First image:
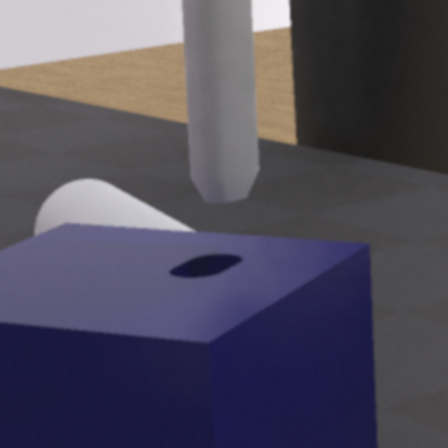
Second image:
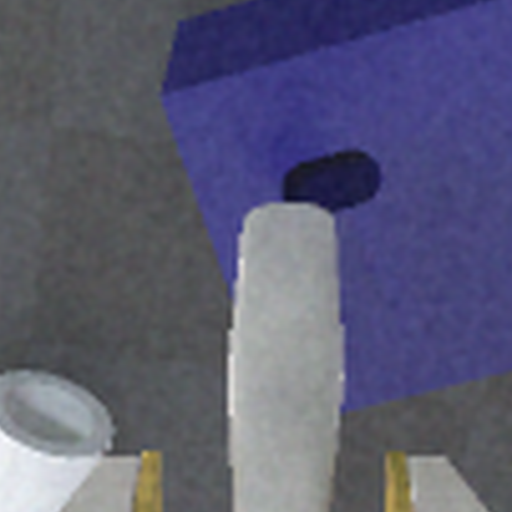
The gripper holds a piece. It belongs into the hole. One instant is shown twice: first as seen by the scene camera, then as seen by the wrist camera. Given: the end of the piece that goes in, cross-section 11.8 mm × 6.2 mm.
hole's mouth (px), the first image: (206, 265)
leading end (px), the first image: (226, 199)
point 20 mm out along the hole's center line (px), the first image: (197, 131)
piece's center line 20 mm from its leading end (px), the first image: (220, 64)
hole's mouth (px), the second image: (331, 183)
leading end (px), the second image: (289, 215)
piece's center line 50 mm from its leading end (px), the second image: (283, 434)
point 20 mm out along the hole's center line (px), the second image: (337, 247)
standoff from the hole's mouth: 9 mm
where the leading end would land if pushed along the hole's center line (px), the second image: (288, 189)
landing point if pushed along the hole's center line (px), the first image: (229, 256)
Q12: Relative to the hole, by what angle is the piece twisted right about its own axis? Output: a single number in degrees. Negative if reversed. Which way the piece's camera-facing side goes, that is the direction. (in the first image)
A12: -17
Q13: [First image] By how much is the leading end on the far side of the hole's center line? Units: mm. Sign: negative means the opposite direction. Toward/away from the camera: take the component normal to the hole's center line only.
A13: +5
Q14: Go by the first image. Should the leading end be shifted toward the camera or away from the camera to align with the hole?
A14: toward
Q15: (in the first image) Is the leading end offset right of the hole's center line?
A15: yes
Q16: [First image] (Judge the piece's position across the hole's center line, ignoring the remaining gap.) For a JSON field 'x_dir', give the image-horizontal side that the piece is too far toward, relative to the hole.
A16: right
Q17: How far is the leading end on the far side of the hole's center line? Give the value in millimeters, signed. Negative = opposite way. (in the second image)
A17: 0
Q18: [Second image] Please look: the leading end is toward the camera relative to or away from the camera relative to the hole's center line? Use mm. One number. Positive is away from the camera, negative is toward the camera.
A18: 0
